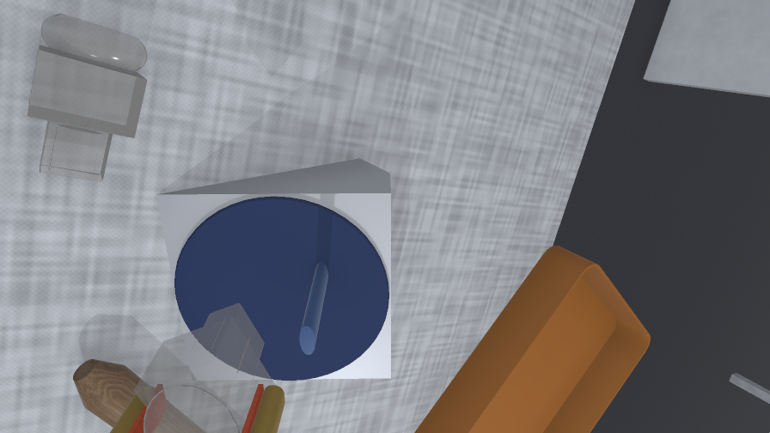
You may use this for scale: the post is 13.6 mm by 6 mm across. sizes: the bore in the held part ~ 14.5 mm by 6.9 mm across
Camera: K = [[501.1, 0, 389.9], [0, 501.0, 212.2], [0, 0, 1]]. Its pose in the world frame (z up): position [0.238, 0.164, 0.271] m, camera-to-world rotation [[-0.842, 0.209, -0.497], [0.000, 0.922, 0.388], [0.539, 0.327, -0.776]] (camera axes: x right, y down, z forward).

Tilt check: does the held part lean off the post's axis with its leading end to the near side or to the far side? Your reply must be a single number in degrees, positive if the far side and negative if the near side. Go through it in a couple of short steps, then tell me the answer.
Leading end at [237, 328]
30 mm back along its center line: [214, 385]
If it were straight, that would be at [213, 384]
The difference has a component of 0.7 px to the far side
At about 2.4 px/mm, that's 0.7 / 2.4 = 0.3 mm
Its back end leans asin(0.3 / 30) = 1° that way, so its leading end points to the near side
Final answer: -1
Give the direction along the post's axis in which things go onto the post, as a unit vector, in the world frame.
[-0.52, 0.00, -0.85]
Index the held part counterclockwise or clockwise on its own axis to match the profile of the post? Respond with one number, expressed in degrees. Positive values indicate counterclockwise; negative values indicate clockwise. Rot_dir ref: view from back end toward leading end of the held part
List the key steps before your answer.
Across its leading end, its midline runs from [224, 307] to [250, 348]
Matched to the post, that would run from [234, 305] to [240, 350]
So it's rolled about 21° counterclockwise
Final answer: -21
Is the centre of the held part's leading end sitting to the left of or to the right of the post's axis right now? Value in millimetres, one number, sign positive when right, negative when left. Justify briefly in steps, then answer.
Leading end at [237, 328], post at [307, 340]
Gap along the axis ≈ 0.4 mm
Pushed straight on, it lands at [237, 328]
Its miss has a component of 70.0 px left
Scale that way ≈ 2.65 px/mm
Offset = 70.0 / 2.65 = 26.4 mm
Final answer: -26.4
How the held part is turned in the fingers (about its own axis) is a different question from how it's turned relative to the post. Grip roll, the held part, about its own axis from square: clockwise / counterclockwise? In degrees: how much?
counterclockwise, 21 deg
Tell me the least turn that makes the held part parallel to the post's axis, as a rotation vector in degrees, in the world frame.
[1, 1, 0]
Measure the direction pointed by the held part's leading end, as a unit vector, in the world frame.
[-0.51, -0.01, -0.86]
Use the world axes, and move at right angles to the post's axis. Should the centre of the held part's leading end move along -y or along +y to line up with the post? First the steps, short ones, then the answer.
Move right ≈ 26.4 mm, along [-0.80, 0.34, 0.49]
Move to the far side ≈ -2.9 mm, along [0.29, 0.94, -0.18]
y: 26.4 × 0.34 + -2.9 × 0.94 = 6.3 mm
Final answer: +y
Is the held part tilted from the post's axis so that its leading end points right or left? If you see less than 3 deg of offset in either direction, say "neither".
neither
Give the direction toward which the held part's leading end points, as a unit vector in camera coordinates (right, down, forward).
[-0.03, -0.40, 0.92]
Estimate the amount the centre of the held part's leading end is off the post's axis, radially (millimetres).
26.5 mm
